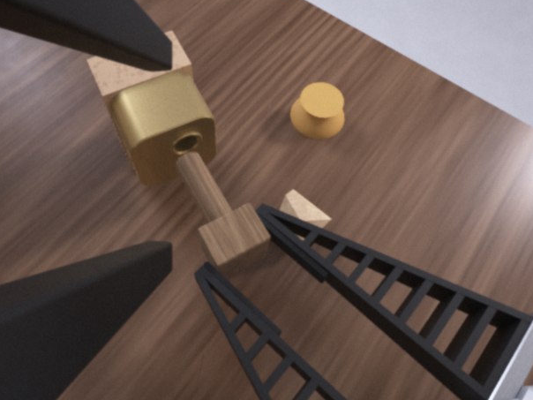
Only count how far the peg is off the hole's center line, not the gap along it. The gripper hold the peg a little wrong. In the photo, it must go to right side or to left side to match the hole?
Right side
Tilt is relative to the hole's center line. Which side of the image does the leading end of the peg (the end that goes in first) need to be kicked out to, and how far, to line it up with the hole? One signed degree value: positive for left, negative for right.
-3°
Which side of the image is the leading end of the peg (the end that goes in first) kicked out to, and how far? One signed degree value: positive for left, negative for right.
3°
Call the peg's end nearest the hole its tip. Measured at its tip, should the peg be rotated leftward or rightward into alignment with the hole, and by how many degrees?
Rightward, 3°
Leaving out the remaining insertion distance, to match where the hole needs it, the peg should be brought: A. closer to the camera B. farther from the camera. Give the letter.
B
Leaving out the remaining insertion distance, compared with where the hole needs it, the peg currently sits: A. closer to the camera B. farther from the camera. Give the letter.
A
